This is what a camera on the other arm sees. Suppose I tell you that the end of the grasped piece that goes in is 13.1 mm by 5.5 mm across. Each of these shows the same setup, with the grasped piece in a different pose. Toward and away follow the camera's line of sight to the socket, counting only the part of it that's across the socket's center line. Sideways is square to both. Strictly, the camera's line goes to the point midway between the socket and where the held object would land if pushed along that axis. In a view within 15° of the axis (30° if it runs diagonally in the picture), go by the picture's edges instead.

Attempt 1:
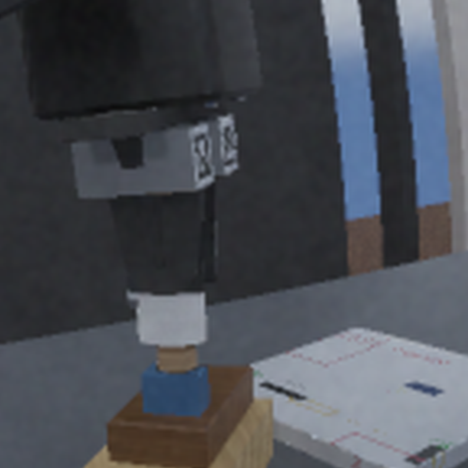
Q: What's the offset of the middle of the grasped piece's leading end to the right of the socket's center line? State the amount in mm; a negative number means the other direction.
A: 0
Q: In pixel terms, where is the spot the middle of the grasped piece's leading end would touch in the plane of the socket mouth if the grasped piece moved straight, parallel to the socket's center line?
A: (174, 369)

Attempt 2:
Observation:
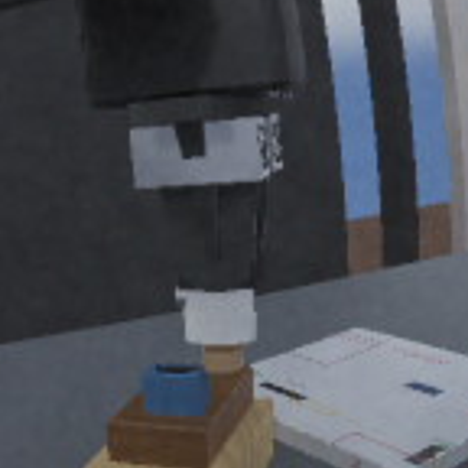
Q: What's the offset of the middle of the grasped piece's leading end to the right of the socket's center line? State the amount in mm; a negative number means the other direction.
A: +15
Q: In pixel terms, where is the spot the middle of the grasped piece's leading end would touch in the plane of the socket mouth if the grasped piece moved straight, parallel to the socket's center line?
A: (221, 370)

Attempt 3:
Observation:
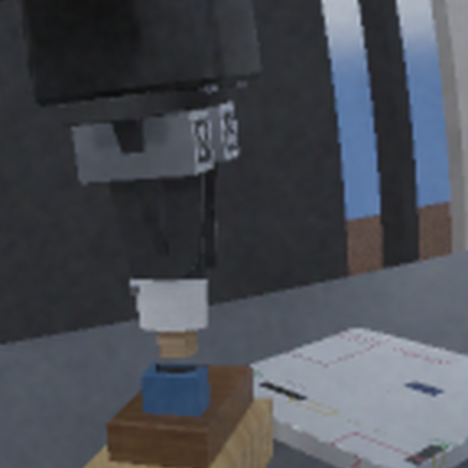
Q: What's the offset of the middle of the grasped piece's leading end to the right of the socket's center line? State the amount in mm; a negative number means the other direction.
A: +1
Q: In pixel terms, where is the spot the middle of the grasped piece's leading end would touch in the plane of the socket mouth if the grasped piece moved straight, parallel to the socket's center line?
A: (176, 367)

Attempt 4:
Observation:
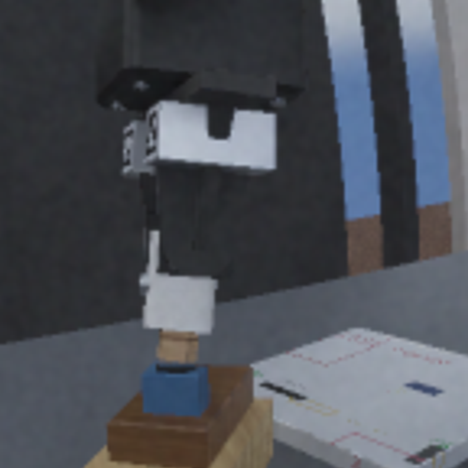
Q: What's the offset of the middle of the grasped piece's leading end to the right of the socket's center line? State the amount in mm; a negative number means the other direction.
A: 0
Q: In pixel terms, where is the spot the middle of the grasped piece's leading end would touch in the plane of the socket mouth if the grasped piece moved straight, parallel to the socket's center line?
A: (174, 369)

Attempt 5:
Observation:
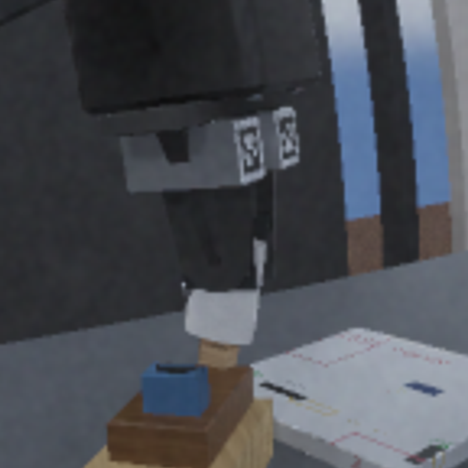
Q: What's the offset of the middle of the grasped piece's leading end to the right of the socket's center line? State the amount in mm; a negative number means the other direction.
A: +13
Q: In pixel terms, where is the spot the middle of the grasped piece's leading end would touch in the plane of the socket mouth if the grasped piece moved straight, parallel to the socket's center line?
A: (214, 367)

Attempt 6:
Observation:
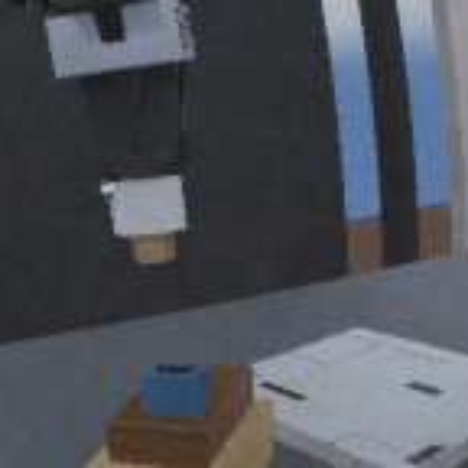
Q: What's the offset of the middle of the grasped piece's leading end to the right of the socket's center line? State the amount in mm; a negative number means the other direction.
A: -4
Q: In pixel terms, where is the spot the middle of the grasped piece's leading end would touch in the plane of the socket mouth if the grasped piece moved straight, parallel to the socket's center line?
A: (162, 369)

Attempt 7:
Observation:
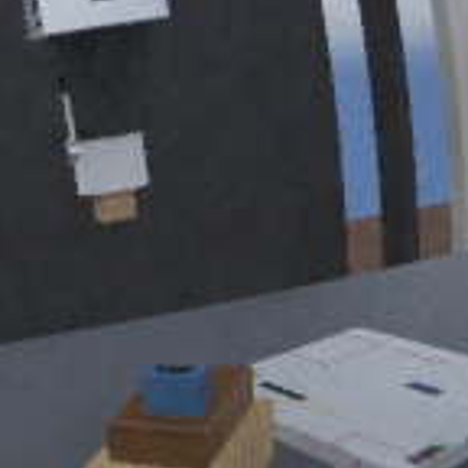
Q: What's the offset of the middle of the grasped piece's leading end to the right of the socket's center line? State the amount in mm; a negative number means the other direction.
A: -14
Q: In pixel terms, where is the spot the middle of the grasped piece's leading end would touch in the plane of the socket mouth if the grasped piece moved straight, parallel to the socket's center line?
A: (131, 365)
